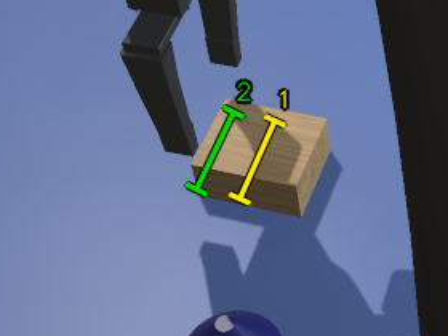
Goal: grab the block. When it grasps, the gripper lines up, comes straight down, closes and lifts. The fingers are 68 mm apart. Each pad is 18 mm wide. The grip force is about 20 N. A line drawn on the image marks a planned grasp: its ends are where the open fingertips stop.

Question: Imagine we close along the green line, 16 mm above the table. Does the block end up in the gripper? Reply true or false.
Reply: true
